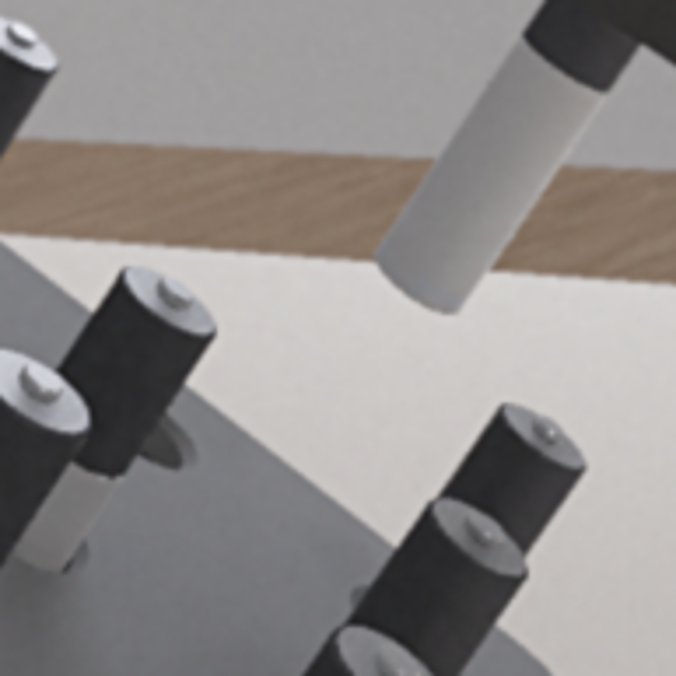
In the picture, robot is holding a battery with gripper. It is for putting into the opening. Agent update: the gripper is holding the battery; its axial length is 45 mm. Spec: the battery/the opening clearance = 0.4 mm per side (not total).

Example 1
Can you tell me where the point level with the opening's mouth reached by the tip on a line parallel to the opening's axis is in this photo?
x=265, y=506
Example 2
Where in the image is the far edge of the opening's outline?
x=155, y=410
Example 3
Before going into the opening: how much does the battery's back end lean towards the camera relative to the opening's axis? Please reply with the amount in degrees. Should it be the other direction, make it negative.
0
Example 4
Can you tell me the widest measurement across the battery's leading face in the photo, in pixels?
100
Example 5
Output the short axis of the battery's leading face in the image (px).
29
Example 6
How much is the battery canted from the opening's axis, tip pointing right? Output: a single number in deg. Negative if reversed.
0
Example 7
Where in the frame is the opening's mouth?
x=143, y=426
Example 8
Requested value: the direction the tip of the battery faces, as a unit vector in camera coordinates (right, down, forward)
[-0.52, 0.84, 0.17]
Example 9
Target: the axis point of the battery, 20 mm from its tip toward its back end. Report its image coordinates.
x=521, y=127
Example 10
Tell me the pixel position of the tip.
x=414, y=285
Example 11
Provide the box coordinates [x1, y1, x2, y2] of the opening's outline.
[96, 390, 189, 463]
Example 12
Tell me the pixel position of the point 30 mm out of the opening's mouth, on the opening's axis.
x=294, y=196
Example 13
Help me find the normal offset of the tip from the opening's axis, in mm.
15
